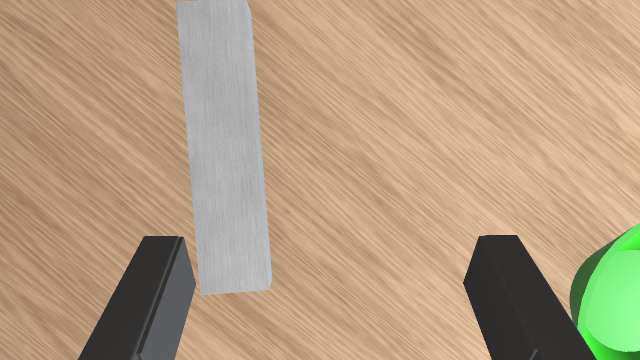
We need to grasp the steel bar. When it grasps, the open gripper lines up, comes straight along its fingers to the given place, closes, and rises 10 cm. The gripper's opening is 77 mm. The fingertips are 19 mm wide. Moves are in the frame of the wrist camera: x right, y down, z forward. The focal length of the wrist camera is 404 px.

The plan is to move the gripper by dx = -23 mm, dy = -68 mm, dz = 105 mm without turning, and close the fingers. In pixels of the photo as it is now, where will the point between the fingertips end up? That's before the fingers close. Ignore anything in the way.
(283, 94)

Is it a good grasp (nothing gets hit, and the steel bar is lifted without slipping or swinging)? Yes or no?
No

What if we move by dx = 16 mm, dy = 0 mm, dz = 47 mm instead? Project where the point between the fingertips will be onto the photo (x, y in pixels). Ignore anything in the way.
(368, 236)

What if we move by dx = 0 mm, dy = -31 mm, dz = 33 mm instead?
(328, 156)

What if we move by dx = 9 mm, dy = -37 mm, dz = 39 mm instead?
(352, 140)

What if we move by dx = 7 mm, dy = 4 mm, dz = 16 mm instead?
(351, 263)
